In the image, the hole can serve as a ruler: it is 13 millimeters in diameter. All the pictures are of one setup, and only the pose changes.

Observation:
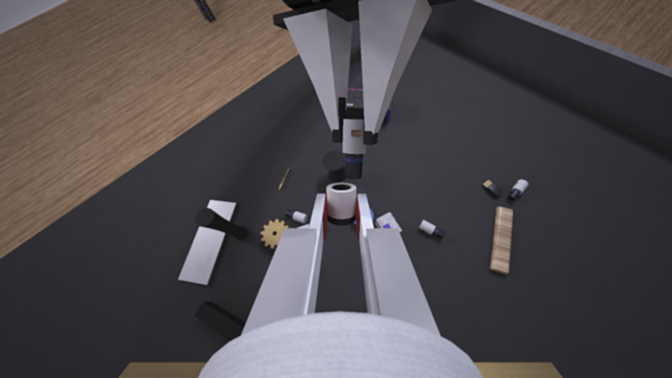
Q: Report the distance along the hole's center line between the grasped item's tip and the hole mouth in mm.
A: 4.3 mm

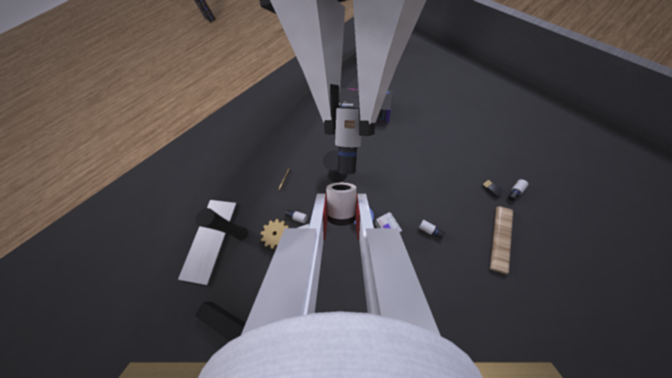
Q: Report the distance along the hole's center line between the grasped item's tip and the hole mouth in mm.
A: 11.3 mm

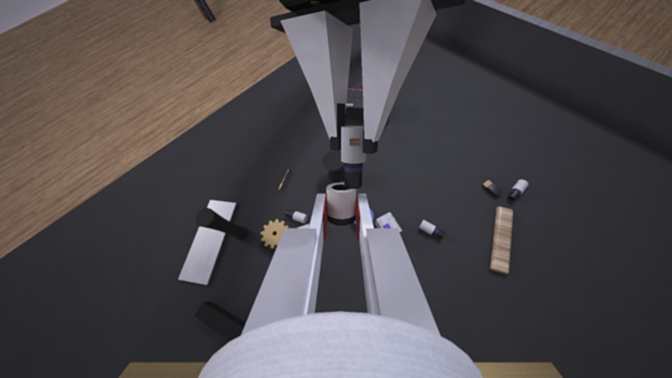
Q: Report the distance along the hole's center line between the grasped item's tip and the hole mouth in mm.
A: 0.2 mm

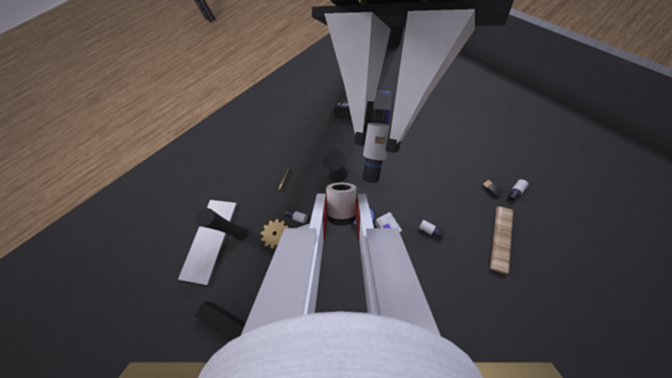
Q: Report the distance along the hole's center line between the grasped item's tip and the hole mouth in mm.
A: 1.0 mm

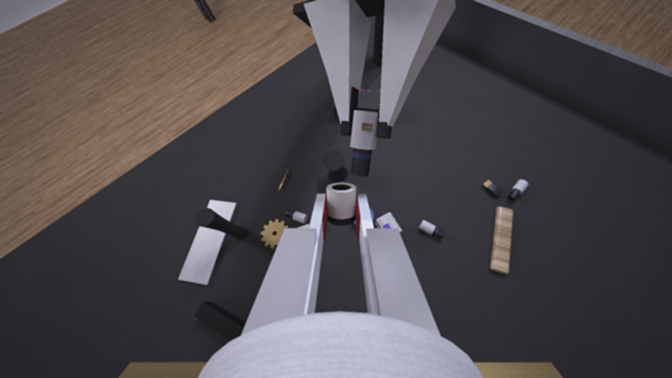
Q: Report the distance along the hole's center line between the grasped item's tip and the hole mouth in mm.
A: 9.9 mm

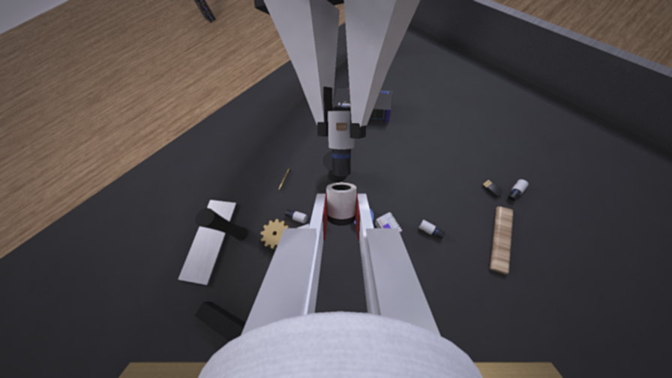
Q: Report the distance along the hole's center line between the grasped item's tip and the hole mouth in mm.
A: 9.8 mm

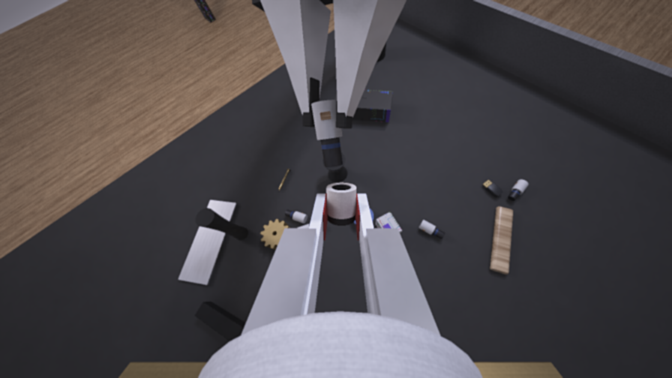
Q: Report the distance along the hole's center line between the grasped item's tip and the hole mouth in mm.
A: 15.7 mm

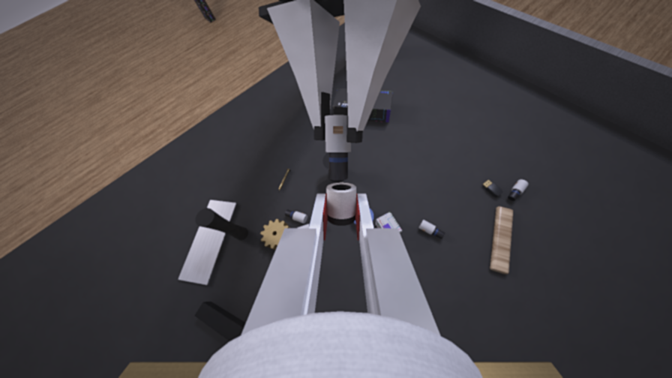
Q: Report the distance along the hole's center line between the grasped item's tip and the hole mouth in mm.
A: 6.9 mm
